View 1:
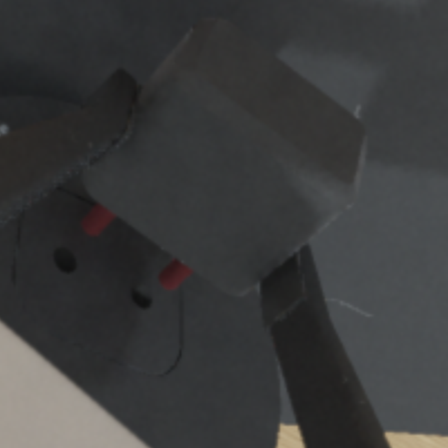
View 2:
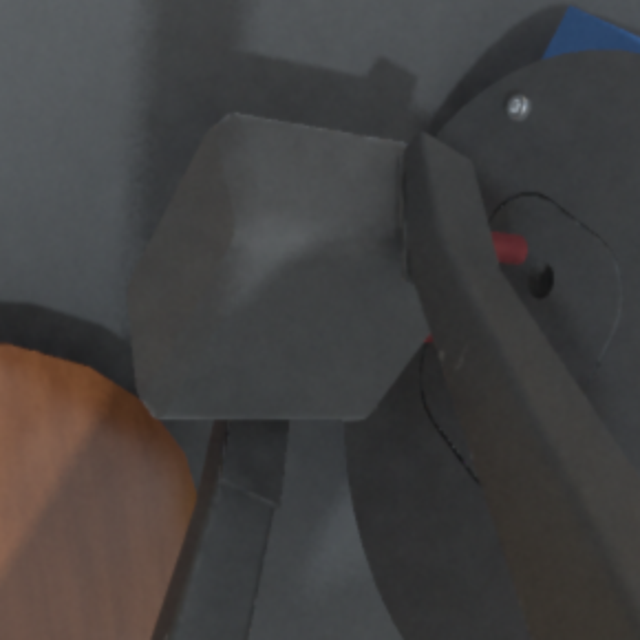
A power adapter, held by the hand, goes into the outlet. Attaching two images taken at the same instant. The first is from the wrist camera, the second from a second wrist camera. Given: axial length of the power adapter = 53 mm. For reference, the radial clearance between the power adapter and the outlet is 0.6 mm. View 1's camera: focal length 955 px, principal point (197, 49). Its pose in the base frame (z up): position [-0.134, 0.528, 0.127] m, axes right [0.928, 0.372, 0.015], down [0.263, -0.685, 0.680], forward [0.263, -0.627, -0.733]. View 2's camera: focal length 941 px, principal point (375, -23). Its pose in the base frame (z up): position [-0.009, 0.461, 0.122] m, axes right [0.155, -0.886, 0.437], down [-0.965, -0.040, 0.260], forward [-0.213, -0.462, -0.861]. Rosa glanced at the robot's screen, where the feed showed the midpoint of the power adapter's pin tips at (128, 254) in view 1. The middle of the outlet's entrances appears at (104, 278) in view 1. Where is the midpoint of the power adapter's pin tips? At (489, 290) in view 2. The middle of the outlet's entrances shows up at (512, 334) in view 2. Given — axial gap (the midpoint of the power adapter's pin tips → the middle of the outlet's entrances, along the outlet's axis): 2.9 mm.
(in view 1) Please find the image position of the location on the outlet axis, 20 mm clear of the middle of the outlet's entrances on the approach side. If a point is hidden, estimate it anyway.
(171, 232)
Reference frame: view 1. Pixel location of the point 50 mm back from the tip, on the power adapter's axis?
(275, 107)
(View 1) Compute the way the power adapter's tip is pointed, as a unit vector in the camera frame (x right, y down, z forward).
[-0.55, 0.63, 0.56]
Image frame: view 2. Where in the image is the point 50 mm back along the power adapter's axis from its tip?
(193, 264)
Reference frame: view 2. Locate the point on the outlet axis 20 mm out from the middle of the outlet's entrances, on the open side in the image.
(414, 309)
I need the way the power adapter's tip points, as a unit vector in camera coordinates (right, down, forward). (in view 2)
[0.84, 0.23, 0.49]
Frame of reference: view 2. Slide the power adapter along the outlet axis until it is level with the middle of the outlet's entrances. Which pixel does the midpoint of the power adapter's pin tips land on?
(502, 294)
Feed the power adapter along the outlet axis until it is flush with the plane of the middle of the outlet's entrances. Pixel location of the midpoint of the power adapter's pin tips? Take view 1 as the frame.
(119, 260)
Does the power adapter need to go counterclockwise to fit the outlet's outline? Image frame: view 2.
Yes
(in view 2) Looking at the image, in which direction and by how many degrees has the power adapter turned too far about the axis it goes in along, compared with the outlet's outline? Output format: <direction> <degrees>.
clockwise 20
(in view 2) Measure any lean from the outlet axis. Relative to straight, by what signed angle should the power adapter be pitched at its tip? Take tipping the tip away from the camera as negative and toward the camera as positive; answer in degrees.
-4°
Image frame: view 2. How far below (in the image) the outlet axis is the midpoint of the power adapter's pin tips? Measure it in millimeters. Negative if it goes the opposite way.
-5.4
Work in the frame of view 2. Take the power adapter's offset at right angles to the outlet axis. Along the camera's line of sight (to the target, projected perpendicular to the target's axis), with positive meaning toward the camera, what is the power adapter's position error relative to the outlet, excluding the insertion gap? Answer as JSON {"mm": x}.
{"mm": -3.9}
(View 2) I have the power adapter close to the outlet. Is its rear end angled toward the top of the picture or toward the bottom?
Bottom
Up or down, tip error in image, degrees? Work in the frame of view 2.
Up 8°
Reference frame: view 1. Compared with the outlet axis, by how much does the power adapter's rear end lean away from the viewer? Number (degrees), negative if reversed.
-6
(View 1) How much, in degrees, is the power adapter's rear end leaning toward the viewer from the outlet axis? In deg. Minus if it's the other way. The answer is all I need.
+6
